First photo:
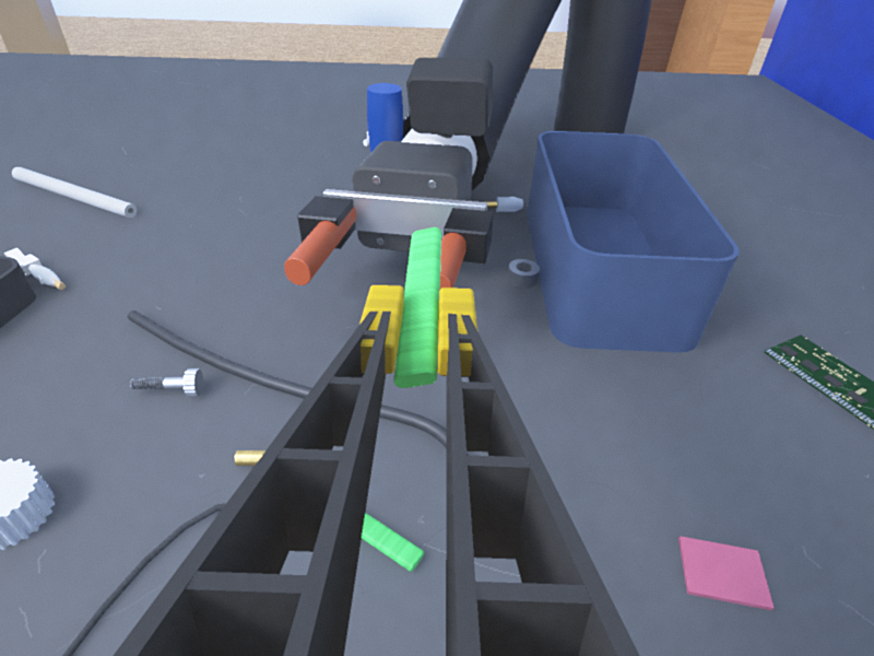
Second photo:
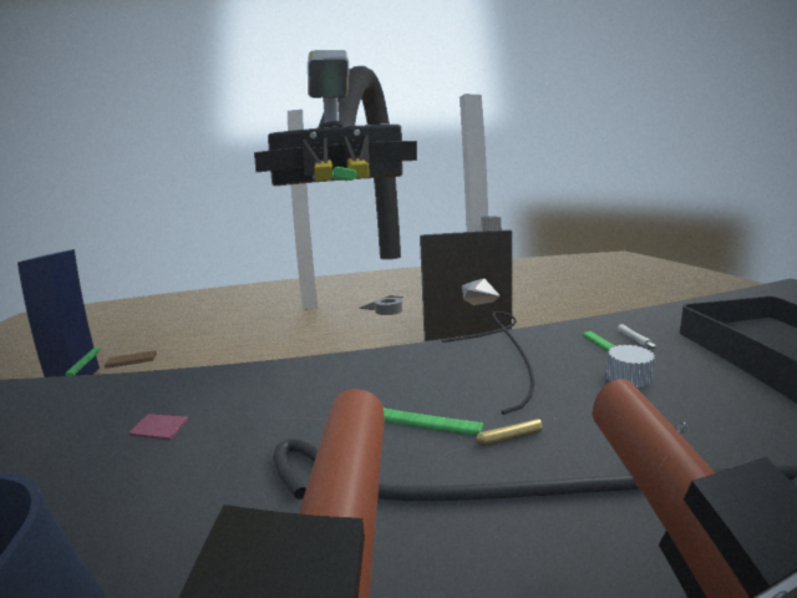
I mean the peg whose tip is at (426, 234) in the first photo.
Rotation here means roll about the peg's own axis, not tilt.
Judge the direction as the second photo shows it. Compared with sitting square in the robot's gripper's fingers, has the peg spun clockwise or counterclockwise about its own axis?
Clockwise

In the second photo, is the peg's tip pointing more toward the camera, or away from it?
Toward
